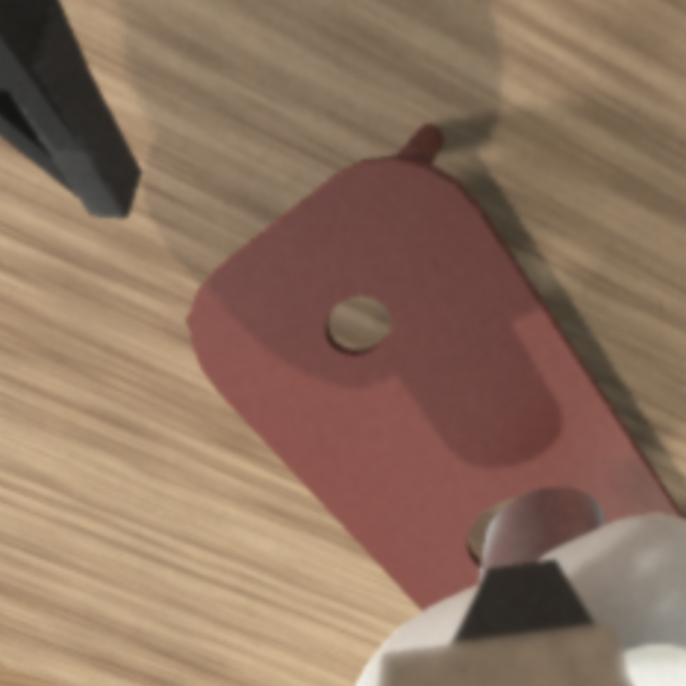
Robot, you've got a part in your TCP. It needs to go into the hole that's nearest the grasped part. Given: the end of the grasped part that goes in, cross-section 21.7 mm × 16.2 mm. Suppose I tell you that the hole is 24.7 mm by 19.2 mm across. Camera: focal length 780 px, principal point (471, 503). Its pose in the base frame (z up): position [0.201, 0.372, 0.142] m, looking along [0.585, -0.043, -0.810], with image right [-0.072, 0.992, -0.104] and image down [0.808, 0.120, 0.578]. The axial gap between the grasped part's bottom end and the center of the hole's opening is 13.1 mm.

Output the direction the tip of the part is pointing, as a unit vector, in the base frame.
[0.13, 0.01, -0.99]
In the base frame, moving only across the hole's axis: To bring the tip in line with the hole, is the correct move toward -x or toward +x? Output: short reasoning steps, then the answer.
Move to the right ≈ -3.5 mm, along [-0.07, 1.00, 0.00]
Move away from the viewer ≈ 12.2 mm, along [1.00, 0.07, 0.00]
x: -3.5 × -0.07 + 12.2 × 1.0 = 12.4 mm
=> +x
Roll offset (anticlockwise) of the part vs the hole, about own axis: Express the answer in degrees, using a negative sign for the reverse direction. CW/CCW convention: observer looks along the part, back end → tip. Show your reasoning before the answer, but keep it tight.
Across its tip, its midline runs from (494, 553) to (597, 505)
Matched to the hole, that would run from (495, 555) to (596, 503)
So it's rolled about 2° clockwise
=> -2
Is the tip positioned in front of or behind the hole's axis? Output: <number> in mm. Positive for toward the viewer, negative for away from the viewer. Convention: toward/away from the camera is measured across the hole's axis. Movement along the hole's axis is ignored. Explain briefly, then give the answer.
Tip at (544, 530), hole at (525, 537)
Gap along the axis ≈ 13.1 mm
Pushed straight in, it lands at (546, 487)
Its miss has a component of 51.7 px toward the viewer
Scale that way ≈ 4.23 px/mm
Offset = 51.7 / 4.23 = 12.2 mm
=> 12.2
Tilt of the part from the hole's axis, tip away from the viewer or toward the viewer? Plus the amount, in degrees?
away, 8 degrees
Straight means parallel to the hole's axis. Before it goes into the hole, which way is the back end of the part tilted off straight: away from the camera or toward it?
The back end is tilted 8° toward the camera.
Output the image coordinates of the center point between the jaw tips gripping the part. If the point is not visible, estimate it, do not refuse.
(538, 665)
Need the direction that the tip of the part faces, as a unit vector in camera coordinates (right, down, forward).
[0.10, -0.47, 0.88]
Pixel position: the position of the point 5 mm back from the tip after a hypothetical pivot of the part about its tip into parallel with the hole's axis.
(543, 548)
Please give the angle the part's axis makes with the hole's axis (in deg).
8 degrees
